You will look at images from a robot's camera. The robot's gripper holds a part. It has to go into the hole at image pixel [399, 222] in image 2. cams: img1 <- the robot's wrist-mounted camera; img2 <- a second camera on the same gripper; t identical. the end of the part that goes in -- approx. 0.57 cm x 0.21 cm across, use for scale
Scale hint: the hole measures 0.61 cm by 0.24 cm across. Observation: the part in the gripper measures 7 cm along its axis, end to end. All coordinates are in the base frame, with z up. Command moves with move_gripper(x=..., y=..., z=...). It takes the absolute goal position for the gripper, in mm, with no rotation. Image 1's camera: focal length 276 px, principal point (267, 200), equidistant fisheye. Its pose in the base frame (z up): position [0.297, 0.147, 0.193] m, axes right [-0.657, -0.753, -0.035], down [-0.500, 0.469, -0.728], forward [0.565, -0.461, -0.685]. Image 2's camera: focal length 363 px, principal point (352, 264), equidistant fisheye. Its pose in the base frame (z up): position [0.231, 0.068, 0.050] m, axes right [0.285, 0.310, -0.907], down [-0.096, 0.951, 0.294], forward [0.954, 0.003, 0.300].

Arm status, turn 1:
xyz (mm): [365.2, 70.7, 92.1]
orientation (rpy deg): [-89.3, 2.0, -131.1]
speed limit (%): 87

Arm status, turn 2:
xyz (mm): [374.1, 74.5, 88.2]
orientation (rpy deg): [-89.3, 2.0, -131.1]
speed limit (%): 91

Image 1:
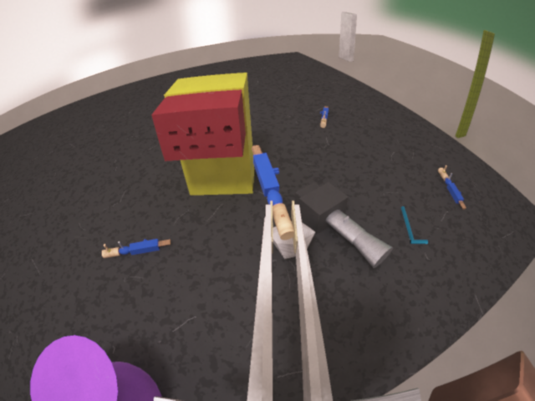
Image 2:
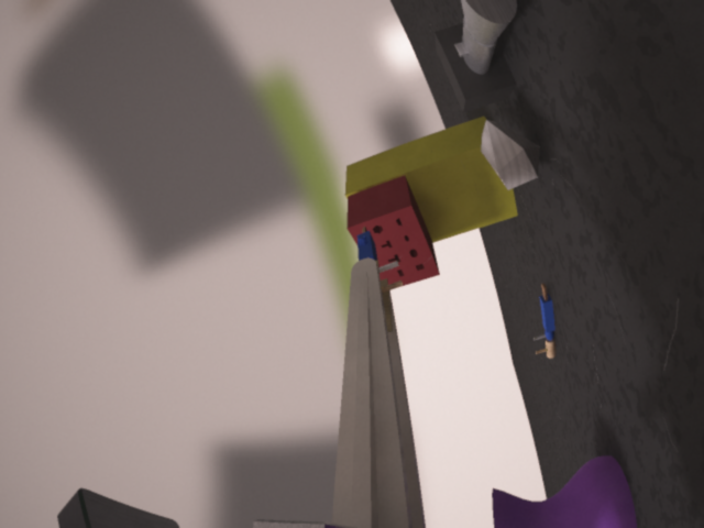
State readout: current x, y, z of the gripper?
[374.1, 74.5, 88.2]
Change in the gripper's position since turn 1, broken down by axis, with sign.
[8.9, 3.8, -3.9]
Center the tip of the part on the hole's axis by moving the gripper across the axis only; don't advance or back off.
move_gripper(x=388.3, y=90.7, z=74.1)
